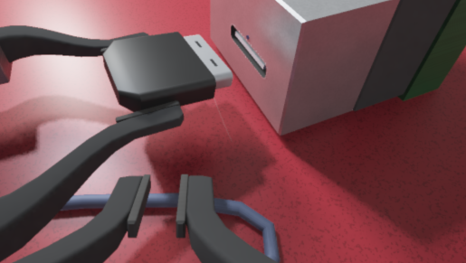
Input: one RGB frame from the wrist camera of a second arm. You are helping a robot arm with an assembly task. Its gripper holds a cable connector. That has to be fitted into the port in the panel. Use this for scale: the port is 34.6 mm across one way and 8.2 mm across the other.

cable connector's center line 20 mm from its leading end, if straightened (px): (170,70)
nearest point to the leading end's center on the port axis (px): (213,58)
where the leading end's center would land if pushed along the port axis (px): (247,49)

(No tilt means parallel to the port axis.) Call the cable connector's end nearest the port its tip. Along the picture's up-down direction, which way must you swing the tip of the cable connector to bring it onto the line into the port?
Upward

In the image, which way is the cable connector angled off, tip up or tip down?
Tip down

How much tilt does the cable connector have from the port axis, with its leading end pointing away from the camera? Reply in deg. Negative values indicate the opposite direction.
9

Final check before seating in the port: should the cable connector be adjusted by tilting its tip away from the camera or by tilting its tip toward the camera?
It should be adjusted by tilting its tip 9° toward the camera.
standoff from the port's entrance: 16.4 mm
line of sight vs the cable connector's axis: 64°
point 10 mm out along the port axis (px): (226,55)

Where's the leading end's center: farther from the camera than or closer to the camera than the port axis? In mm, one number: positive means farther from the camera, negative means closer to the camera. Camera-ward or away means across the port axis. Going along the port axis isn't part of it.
0.0
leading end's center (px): (213,58)
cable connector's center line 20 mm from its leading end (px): (171,66)

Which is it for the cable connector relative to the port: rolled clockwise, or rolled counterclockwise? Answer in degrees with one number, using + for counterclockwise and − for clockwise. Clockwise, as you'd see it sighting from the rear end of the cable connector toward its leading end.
2

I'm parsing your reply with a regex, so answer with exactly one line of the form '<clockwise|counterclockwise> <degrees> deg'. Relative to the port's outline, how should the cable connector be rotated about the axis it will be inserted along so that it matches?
clockwise 2 deg
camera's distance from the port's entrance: 14.9 cm
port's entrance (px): (247,49)
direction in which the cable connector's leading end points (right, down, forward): [0.90, -0.18, 0.39]
